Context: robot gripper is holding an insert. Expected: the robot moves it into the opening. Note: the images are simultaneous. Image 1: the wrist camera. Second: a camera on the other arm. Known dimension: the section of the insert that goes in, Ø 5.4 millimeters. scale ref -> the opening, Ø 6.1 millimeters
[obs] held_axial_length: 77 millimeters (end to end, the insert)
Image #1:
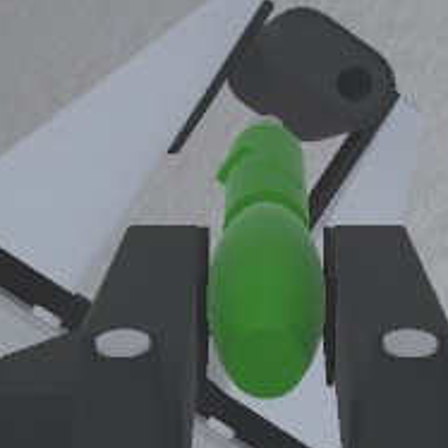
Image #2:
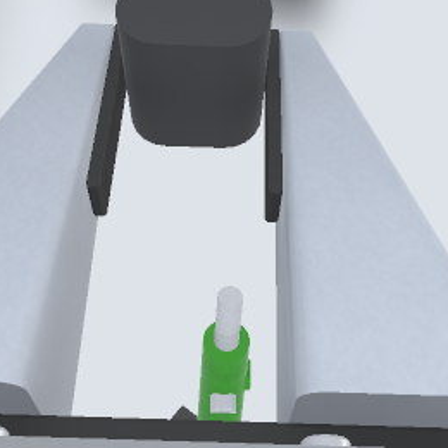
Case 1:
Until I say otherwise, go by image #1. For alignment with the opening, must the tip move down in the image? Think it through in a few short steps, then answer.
Tip at (266, 132), opening at (354, 83)
Gap along the axis ≈ 34.5 mm
Pushed straight in, it lands at (222, 148)
Its miss has a component of 67.0 px down in the image
Scale that way ≈ 6.06 px/mm
Offset = 67.0 / 6.06 = 11.1 mm
Answer: no

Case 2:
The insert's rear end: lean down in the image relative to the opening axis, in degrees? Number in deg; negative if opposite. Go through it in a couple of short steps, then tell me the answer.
Tip at (266, 132)
50 mm back along its center line: (266, 260)
If it were straight, that would be at (362, 97)
The difference has a component of 161.7 px down in the image
At about 9.11 px/mm, that's 161.7 / 9.11 = 17.7 mm
Its rear end leans asin(17.7 / 50) = 21° that way, so its tip points up in the image
Answer: 21
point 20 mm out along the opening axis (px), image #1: (389, 69)
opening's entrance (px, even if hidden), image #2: (172, 118)
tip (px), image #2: (230, 296)
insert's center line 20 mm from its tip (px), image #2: (224, 362)
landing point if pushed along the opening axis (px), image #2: (234, 232)
